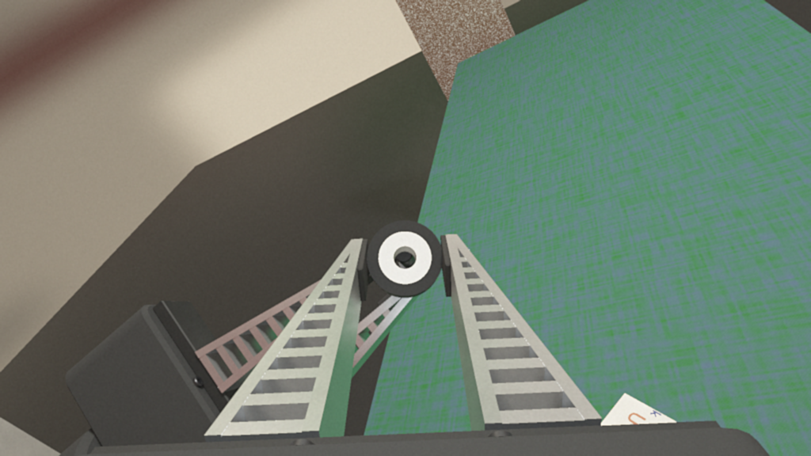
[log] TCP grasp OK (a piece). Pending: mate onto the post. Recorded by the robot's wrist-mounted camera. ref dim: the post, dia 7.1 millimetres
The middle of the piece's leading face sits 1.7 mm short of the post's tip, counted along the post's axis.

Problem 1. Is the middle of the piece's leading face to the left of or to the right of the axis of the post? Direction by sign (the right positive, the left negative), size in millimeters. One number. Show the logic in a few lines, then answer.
Leading end at (404, 262), post at (403, 253)
Gap along the axis ≈ 1.7 mm
Pushed straight on, it lands at (405, 262)
Its miss has a component of 2.1 px to the right
Scale that way ≈ 2.66 px/mm
Offset = 2.1 / 2.66 = 0.8 mm
=> 0.8
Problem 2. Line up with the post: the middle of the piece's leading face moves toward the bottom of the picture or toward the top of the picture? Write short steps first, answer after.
Leading end at (404, 262), post at (403, 253)
Gap along the axis ≈ 1.7 mm
Pushed straight on, it lands at (405, 262)
Its miss has a component of 9.6 px toward the bottom of the picture
Scale that way ≈ 2.66 px/mm
Offset = 9.6 / 2.66 = 3.6 mm
=> Up
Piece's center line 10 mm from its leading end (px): (404, 258)
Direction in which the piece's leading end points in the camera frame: [-0.01, 0.20, 0.98]
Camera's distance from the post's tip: 18.4 cm
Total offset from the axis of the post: 3.7 mm
